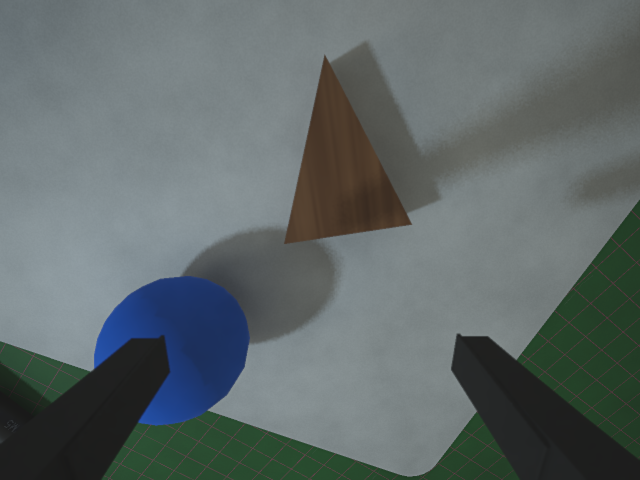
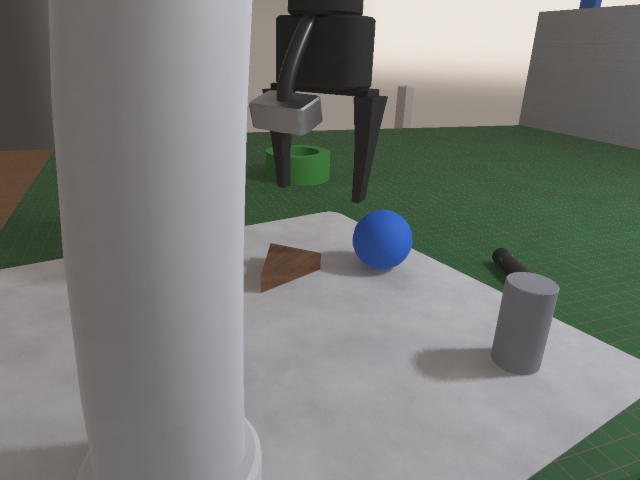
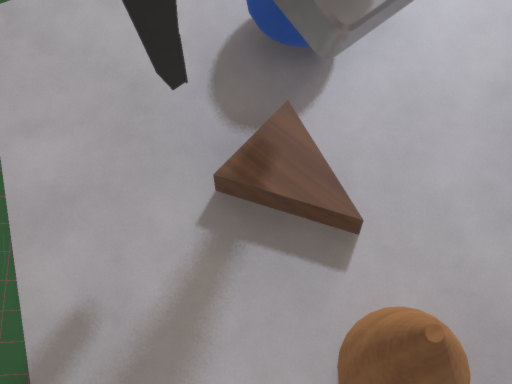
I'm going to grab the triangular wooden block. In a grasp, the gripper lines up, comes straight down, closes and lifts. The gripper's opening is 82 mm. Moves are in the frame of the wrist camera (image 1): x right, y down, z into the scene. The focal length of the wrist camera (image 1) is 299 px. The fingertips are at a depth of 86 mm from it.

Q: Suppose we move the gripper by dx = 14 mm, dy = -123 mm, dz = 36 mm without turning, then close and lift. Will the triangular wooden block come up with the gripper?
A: No.

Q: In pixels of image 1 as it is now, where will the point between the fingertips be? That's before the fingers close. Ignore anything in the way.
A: (348, 17)

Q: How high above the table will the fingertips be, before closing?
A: 8 mm
